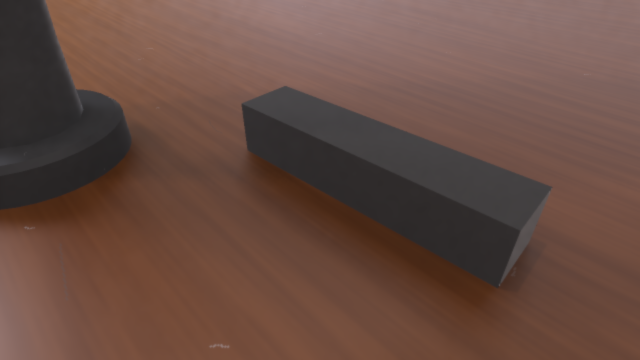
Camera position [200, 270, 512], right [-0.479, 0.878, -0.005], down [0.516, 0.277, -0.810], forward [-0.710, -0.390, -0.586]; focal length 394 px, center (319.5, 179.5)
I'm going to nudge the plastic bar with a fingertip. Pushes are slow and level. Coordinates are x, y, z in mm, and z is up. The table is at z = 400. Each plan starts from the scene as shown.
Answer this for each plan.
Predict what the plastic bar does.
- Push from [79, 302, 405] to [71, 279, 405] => It slides along with almost no turn.
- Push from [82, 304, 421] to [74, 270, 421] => It slides along with almost no turn.
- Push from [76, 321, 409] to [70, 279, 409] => It slides along with almost no turn.
